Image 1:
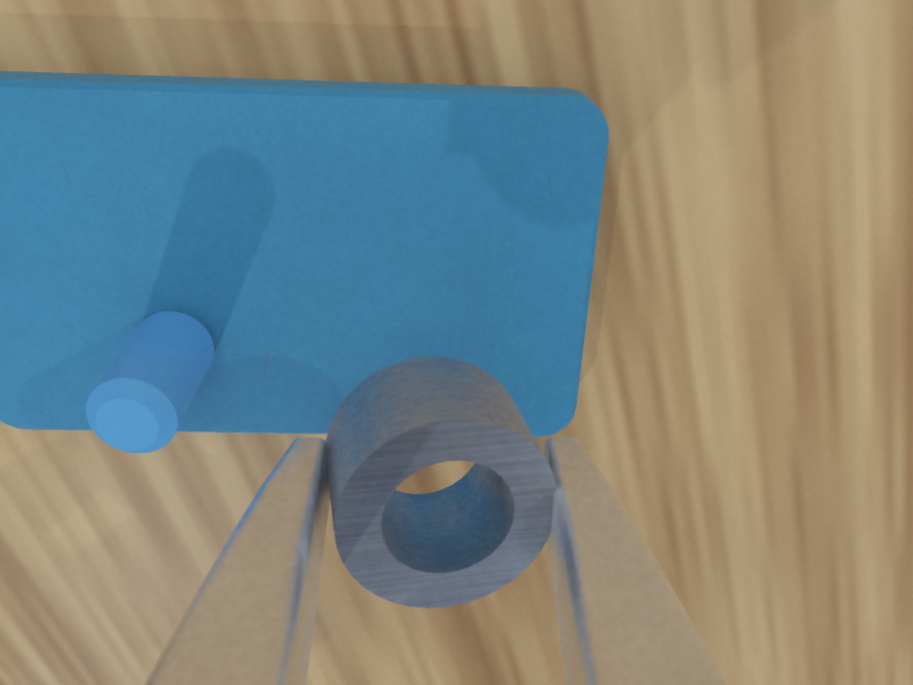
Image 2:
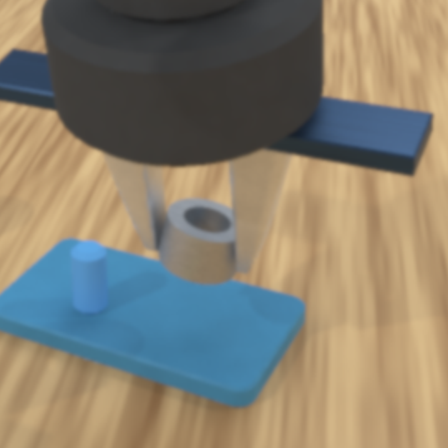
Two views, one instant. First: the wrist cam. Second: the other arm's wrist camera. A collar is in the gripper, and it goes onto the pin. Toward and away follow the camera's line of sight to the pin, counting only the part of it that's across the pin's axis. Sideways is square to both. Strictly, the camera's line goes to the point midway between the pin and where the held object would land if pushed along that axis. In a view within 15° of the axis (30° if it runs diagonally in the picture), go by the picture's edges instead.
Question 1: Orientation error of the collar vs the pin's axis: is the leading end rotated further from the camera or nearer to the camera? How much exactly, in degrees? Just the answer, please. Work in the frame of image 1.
Further, 6.6°

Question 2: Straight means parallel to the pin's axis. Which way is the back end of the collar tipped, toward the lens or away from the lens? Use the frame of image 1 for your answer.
Toward the lens

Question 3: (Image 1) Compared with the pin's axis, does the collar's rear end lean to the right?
Yes

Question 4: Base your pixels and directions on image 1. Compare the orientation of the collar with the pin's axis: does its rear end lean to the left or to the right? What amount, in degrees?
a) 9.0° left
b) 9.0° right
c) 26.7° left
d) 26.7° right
b
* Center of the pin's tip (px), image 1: [127, 424]
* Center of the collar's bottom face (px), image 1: [424, 444]
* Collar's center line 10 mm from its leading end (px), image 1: [440, 493]
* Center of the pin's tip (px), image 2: [88, 246]
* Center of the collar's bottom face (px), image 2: [197, 261]
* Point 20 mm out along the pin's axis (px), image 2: [86, 188]
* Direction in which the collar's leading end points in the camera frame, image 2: [-0.15, 0.90, 0.41]
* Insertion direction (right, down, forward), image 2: [0.04, 0.93, 0.37]
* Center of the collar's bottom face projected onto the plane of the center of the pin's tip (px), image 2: [197, 274]
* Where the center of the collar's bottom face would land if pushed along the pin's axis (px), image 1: [425, 424]
